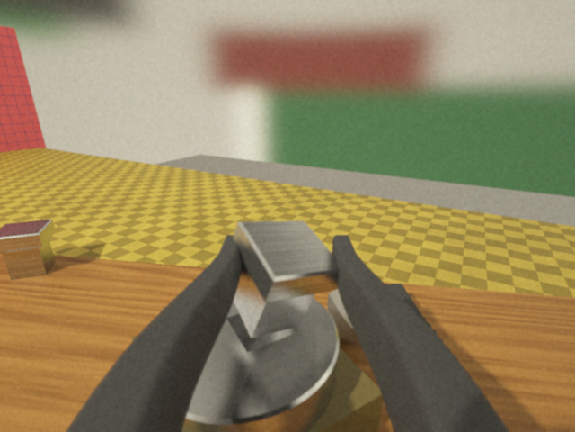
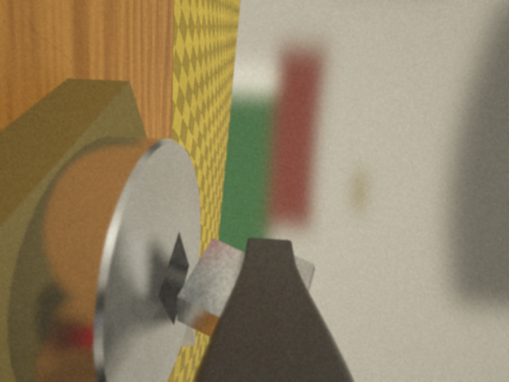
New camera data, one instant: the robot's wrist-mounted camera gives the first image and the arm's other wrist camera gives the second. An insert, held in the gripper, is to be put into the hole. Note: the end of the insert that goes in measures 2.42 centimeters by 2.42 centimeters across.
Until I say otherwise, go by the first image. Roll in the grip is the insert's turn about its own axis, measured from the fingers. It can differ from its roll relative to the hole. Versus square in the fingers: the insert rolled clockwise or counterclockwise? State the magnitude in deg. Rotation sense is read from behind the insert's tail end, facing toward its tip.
Counterclockwise, 29 deg
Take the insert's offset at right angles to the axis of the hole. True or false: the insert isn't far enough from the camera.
False
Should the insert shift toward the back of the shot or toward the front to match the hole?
Toward the front
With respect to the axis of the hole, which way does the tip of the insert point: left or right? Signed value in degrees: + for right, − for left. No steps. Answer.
-18
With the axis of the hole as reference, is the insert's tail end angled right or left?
Right
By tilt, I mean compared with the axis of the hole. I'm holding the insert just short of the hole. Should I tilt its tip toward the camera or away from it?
Toward the camera.
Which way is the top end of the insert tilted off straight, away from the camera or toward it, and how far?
Toward the camera, 11 degrees
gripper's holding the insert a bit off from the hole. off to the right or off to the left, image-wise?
to the right
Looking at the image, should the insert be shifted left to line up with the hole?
Yes
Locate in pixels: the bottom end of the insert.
x=264, y=310
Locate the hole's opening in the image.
x=261, y=324
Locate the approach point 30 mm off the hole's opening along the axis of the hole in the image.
x=259, y=266
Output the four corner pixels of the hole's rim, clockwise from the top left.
x=226, y=317, x=272, y=302, x=298, y=331, x=247, y=352
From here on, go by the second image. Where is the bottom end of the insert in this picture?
x=194, y=279
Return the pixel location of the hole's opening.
x=176, y=278
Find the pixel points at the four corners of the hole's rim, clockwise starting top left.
x=179, y=230, x=189, y=265, x=173, y=326, x=158, y=296
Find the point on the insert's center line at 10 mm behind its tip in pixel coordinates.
x=218, y=290
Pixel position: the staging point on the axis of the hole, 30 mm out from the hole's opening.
x=258, y=283
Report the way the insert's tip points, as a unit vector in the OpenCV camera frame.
[-0.91, -0.40, 0.10]
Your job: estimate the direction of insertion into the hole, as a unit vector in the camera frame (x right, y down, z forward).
[-1.00, -0.06, 0.04]
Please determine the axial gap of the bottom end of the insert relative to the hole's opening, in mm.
6.1 mm
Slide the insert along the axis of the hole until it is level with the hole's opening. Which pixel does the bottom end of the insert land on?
x=178, y=278
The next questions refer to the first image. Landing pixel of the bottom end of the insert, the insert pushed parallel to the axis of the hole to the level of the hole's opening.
x=264, y=321
